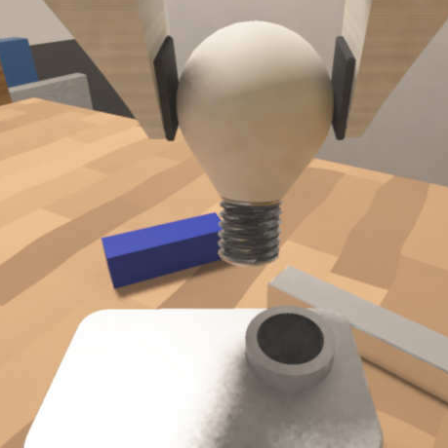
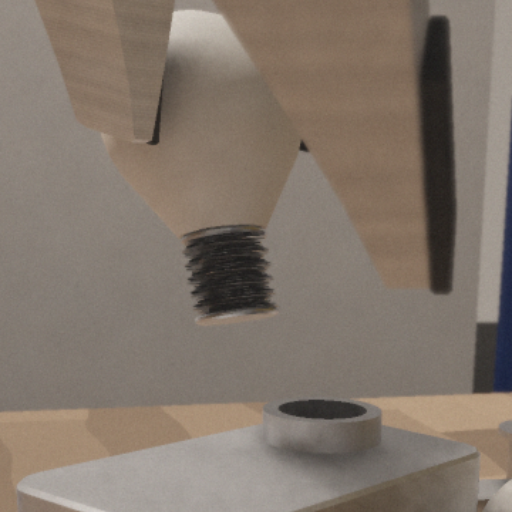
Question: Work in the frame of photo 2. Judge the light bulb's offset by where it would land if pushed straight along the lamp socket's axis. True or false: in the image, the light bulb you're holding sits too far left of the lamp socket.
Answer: True
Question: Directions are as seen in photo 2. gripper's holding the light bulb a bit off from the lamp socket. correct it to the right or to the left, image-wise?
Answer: to the right
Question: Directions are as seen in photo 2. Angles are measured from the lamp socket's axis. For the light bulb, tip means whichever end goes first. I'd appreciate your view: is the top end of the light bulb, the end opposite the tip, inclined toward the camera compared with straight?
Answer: No
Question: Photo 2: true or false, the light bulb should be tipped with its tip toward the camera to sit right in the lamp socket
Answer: false
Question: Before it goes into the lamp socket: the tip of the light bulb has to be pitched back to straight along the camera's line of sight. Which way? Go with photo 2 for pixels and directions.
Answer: Away from the lens
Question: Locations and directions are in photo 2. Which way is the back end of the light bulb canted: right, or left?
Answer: It's canted left.
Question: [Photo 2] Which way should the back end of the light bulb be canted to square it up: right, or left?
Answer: It should be canted right.
